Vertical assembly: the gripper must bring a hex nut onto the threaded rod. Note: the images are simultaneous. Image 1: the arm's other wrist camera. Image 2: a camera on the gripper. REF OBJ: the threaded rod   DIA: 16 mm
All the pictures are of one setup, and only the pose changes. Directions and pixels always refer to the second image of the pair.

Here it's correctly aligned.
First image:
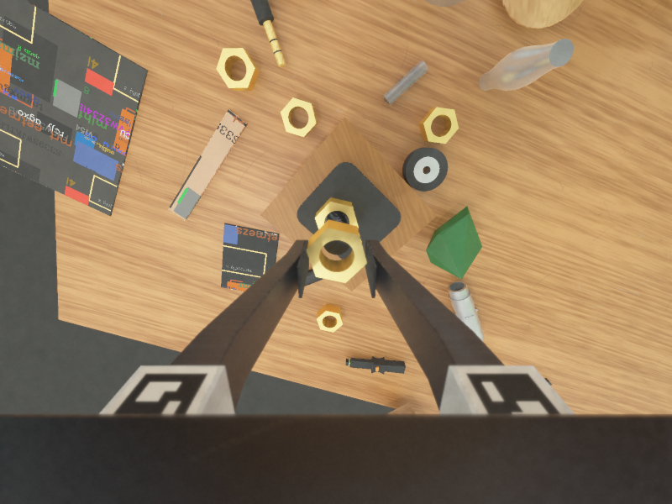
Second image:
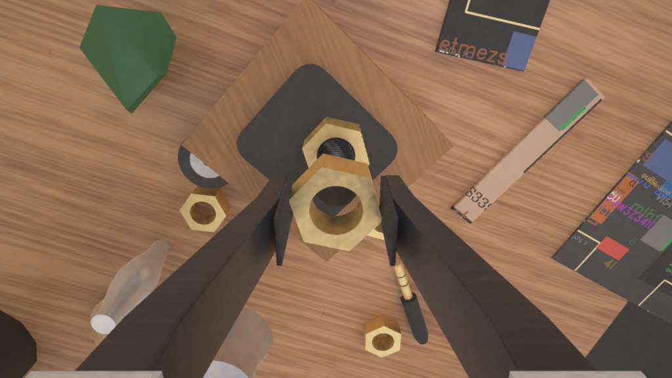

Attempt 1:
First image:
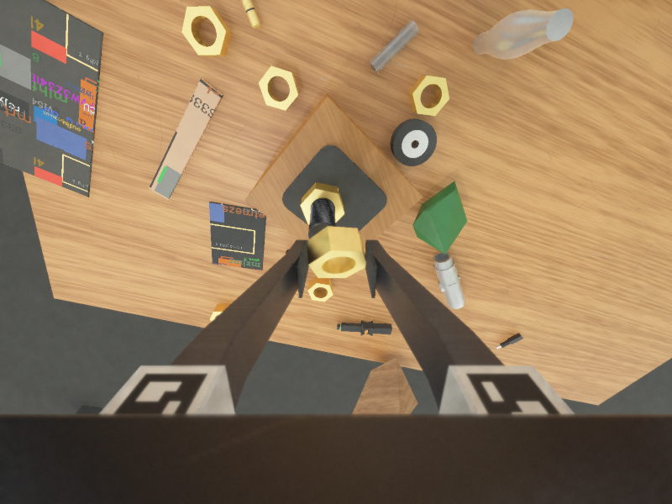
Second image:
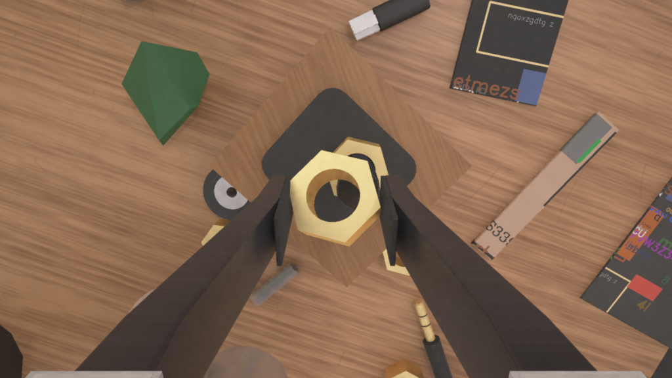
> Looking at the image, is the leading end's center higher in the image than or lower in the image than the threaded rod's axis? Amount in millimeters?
Lower, 2.4 mm
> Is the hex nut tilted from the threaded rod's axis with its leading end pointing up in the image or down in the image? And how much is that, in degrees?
Down, 25.3°
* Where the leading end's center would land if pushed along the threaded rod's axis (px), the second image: (339, 195)
